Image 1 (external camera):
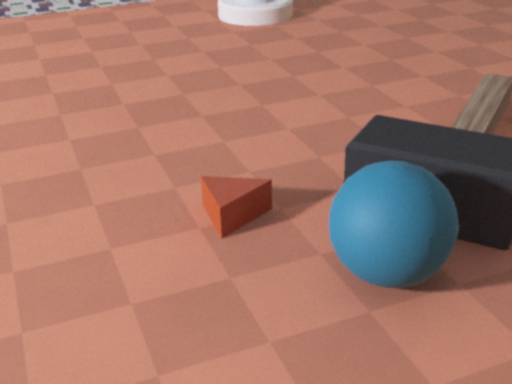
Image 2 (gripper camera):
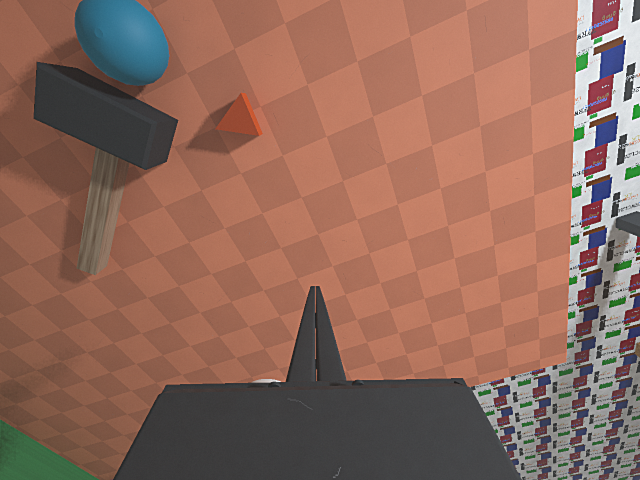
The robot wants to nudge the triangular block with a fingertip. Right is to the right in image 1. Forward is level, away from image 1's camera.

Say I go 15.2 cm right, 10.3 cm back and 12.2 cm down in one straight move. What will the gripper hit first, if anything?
The mallet
